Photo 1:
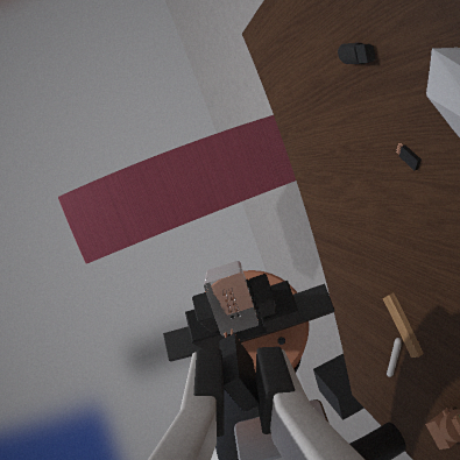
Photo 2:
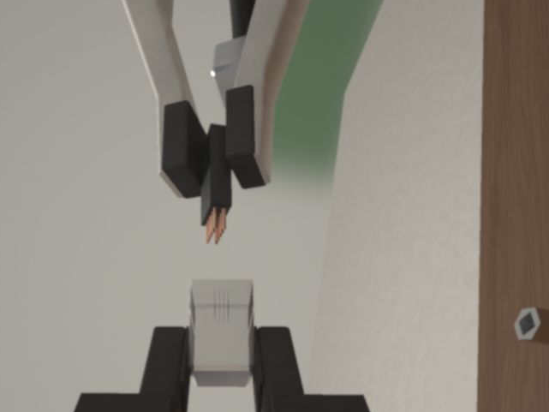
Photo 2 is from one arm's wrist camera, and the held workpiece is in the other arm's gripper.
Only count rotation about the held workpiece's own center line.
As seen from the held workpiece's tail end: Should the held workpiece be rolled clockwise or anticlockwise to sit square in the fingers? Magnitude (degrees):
31° clockwise
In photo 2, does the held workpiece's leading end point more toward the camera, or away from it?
Toward
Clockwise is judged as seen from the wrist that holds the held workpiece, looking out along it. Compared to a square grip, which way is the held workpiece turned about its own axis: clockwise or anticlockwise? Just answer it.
Anticlockwise
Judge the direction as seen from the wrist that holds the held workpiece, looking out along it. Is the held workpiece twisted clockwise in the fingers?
No
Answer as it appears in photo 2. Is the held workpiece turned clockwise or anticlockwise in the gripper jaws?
Clockwise
